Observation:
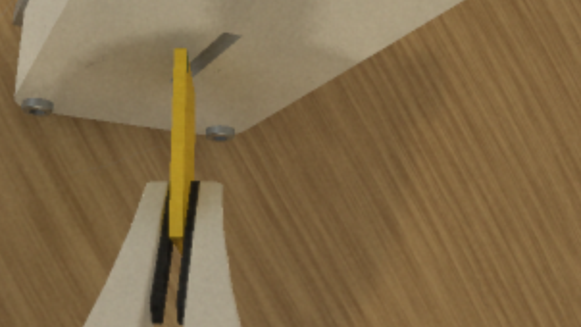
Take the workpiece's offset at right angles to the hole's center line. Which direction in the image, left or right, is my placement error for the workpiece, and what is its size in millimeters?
Left, 3 mm
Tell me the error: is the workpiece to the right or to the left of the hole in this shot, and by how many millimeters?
To the left, 3 millimeters
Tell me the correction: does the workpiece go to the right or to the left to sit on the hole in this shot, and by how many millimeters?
To the right, 3 millimeters
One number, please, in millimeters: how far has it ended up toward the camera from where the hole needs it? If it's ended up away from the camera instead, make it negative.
-3 mm
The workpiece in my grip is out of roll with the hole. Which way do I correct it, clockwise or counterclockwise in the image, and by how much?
Clockwise, by 27°.
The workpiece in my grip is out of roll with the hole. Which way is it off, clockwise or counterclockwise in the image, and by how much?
Counterclockwise, by 27°.
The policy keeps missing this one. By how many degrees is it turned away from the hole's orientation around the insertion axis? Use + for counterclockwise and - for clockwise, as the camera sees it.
27°
